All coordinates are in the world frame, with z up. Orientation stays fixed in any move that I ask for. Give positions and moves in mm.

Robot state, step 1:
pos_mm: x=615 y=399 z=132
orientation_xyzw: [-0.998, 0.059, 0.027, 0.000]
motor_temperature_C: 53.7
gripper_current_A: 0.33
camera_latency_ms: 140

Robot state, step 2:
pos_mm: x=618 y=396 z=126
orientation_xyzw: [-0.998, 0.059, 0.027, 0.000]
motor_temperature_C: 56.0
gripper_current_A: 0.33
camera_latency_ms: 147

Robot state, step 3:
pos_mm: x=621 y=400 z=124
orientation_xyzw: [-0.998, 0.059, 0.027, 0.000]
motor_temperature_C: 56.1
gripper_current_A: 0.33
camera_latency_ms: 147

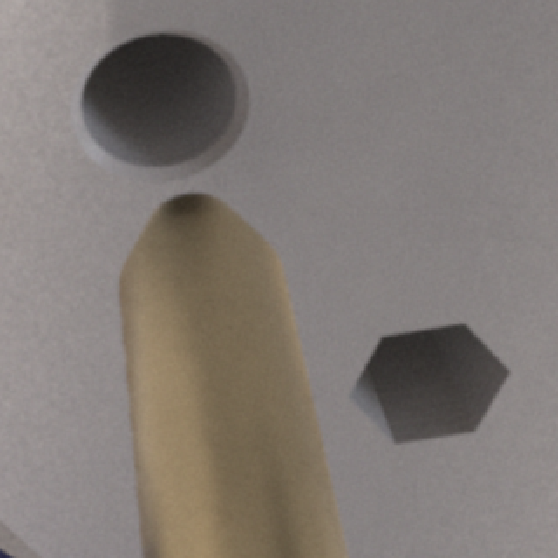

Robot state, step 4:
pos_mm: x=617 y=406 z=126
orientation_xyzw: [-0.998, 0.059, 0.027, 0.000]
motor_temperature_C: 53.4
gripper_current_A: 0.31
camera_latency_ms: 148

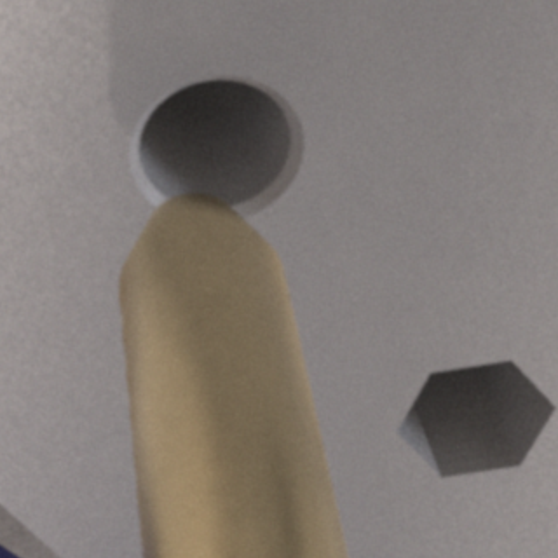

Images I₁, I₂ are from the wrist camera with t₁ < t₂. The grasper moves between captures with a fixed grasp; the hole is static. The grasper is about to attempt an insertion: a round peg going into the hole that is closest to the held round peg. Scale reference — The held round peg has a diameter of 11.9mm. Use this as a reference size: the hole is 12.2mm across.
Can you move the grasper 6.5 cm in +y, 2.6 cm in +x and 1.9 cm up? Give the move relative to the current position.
x=26 y=65 z=19
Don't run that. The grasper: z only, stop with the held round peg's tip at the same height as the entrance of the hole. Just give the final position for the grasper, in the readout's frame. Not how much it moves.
x=617 y=406 z=114
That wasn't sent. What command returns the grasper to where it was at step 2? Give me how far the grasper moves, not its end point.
x=1 y=-10 z=0
